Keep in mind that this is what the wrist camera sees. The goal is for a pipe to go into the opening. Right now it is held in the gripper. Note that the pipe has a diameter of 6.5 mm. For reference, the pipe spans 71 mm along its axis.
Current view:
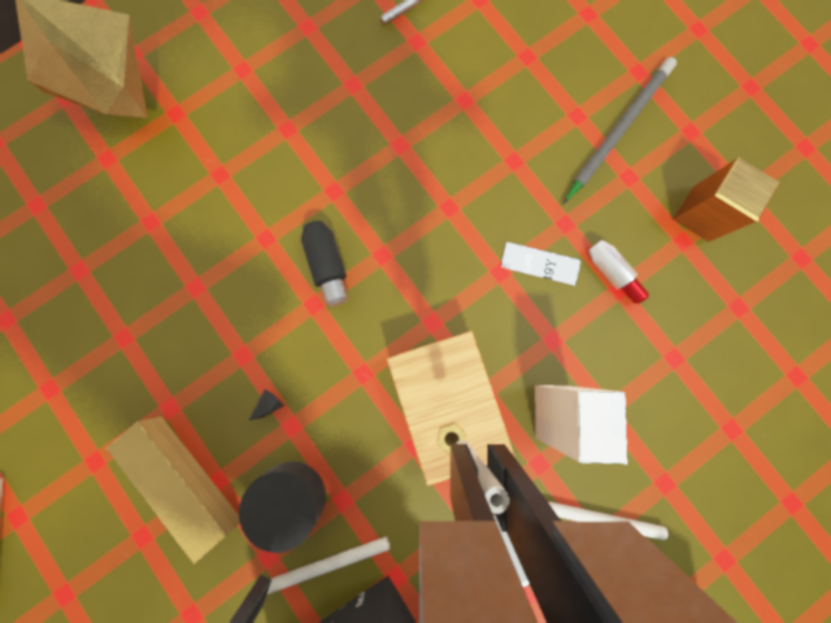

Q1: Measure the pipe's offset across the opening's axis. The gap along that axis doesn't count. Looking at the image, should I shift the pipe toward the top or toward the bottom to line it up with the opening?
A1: Shift it toward the bottom of the image.
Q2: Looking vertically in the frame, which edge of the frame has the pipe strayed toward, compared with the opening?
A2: The top edge
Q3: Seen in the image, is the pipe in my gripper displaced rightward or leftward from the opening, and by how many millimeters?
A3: Rightward, 1.3 mm
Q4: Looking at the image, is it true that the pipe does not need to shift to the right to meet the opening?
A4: Yes
